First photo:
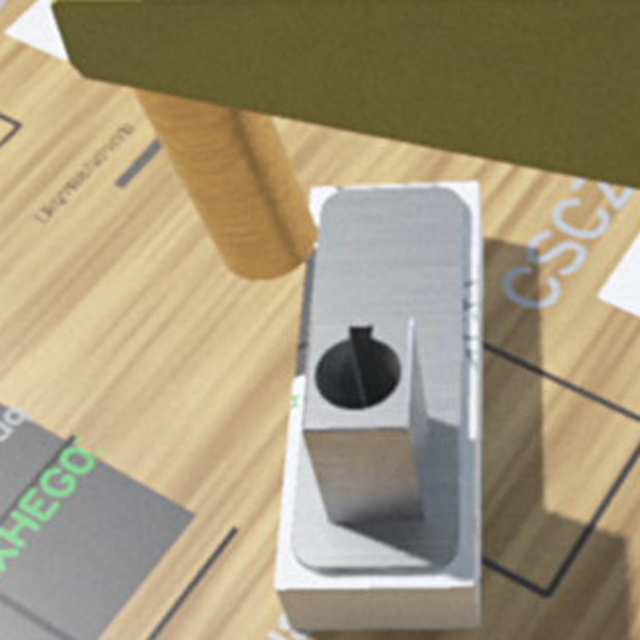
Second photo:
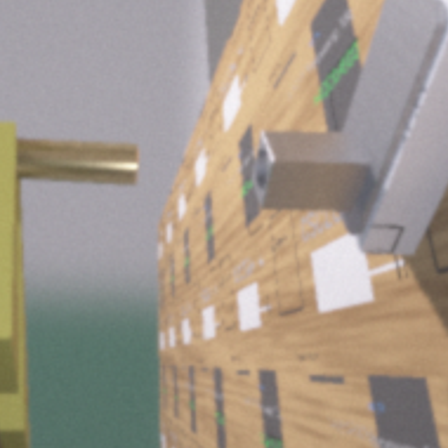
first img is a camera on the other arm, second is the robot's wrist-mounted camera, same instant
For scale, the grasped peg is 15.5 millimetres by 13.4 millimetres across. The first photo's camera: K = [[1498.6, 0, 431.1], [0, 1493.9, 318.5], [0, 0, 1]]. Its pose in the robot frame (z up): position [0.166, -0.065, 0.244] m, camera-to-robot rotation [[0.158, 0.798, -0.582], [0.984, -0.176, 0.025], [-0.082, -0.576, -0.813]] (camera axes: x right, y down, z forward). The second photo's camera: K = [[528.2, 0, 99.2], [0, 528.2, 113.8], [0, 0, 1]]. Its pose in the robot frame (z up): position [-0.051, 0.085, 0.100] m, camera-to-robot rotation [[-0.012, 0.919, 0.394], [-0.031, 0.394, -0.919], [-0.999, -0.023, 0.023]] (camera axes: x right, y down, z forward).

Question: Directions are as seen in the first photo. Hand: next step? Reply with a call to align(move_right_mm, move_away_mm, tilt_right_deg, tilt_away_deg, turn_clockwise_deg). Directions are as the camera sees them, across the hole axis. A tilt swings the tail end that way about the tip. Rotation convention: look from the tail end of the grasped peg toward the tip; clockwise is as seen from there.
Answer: align(7.7, 3.5, 6, 1, 0)
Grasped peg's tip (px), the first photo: (268, 239)
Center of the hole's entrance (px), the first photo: (357, 373)
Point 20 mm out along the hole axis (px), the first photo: (341, 298)
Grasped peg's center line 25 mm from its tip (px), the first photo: (211, 118)
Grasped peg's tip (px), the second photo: (137, 166)
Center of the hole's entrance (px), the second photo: (261, 169)
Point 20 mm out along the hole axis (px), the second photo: (201, 168)
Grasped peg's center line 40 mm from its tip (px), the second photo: (27, 161)
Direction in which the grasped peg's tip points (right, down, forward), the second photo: [0.99, 0.04, -0.13]
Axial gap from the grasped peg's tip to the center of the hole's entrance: 41.0 mm
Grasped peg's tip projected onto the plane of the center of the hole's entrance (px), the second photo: (254, 169)
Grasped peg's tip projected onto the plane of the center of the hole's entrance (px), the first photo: (313, 403)
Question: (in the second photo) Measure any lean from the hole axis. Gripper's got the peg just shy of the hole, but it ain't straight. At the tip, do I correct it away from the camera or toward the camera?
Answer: Away
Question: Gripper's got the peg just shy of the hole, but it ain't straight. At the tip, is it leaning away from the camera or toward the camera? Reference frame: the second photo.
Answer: Toward
